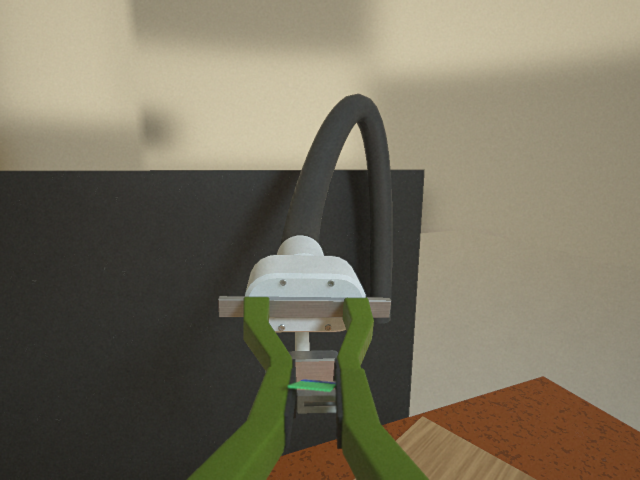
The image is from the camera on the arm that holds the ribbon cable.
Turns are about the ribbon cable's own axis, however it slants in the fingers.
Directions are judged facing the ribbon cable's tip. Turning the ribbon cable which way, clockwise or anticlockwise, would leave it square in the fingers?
clockwise

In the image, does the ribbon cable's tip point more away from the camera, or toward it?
away
